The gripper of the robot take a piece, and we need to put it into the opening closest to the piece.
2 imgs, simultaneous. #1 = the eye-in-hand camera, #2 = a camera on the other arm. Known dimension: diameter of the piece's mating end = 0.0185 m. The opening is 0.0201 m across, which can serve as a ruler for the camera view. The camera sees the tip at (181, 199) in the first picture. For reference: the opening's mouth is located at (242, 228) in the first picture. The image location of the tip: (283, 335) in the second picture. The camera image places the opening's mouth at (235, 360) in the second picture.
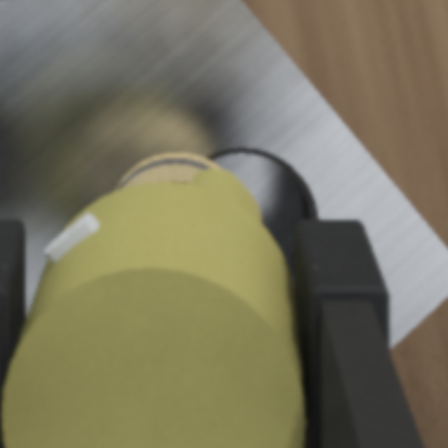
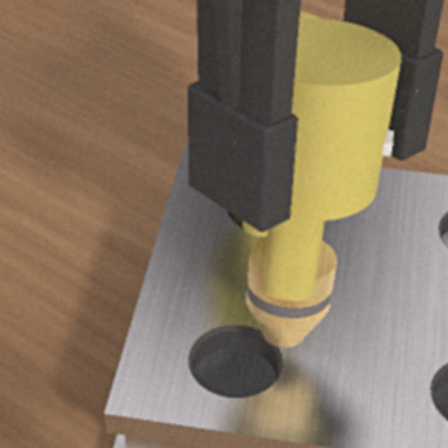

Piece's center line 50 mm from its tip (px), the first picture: (161, 350)
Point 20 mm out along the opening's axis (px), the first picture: (264, 262)
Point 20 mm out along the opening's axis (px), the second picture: (238, 302)
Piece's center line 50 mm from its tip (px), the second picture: (308, 131)
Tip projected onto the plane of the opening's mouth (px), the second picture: (281, 354)
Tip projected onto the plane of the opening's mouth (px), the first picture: (175, 189)
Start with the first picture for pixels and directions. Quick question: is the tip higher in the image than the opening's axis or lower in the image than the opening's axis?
Higher
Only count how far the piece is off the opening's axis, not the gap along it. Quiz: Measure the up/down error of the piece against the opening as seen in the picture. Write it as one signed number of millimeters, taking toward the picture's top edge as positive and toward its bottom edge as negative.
+5.5 mm
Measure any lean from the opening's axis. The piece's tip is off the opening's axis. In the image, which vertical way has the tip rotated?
Up
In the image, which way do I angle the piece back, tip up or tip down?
Tip down
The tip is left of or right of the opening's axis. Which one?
Left
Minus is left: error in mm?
-9.4 mm
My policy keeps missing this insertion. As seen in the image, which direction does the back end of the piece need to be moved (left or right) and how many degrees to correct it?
Right, 8 degrees
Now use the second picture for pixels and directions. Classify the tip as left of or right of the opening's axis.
Right
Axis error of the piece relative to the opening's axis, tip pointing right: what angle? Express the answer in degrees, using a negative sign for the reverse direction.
-1
